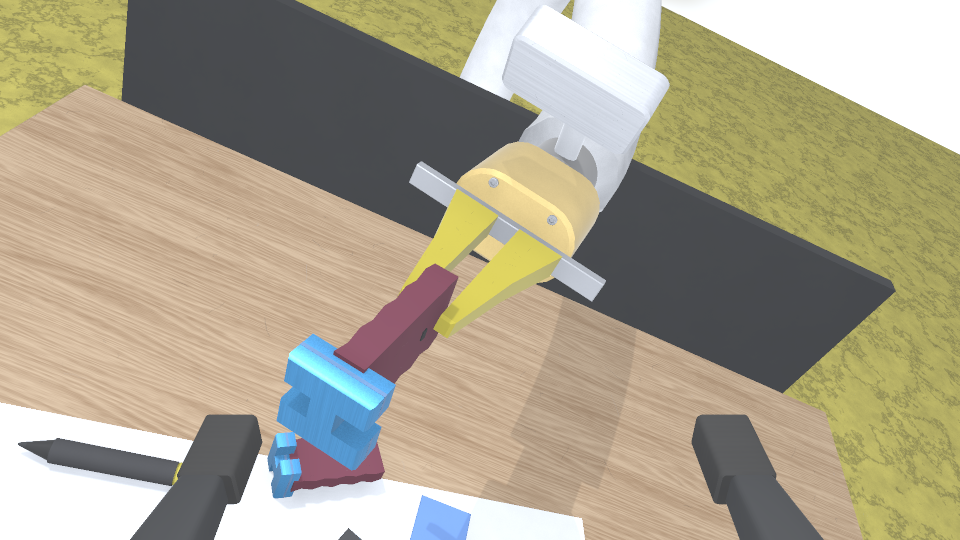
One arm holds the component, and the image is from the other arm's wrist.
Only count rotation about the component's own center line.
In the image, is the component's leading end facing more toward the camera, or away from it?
Toward
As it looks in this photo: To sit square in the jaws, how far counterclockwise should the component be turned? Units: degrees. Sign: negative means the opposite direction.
-6
